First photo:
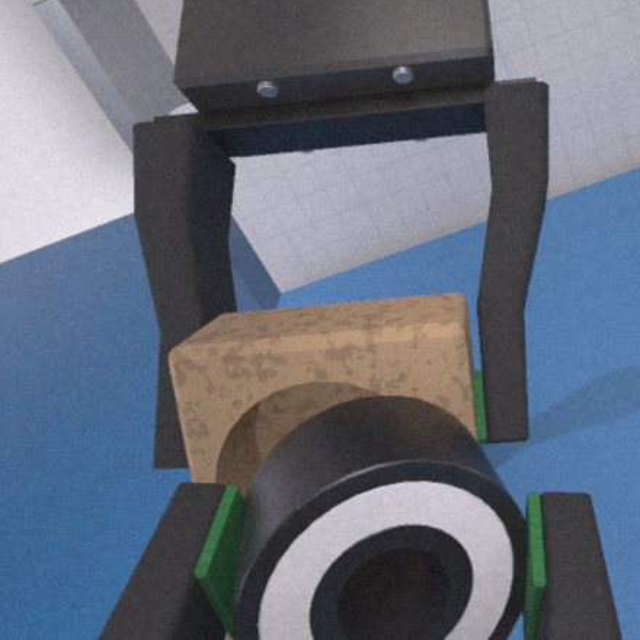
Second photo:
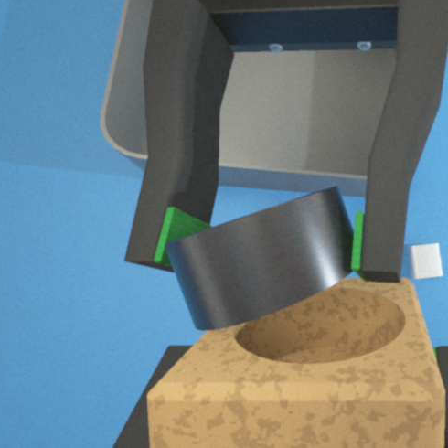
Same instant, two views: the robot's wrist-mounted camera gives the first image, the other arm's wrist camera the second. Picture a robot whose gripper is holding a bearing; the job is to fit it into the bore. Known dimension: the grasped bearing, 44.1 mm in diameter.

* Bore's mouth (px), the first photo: (330, 489)
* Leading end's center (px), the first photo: (372, 511)
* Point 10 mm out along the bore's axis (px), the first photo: (315, 523)
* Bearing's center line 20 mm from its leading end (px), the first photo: (394, 596)
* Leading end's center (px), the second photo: (283, 286)
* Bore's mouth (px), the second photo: (322, 317)
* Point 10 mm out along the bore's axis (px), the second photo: (321, 280)
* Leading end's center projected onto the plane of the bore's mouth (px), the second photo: (284, 317)
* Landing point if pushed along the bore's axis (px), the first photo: (380, 483)
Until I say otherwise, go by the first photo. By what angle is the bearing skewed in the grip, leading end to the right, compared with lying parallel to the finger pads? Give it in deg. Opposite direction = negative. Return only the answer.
-20
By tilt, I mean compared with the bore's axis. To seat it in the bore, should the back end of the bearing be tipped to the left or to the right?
left
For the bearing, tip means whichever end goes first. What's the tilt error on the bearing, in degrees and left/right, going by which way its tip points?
19° left
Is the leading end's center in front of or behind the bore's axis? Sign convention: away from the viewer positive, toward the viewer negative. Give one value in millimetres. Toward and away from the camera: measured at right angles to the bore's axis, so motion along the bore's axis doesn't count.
-4.7
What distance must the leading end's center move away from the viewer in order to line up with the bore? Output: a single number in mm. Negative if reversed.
4.7
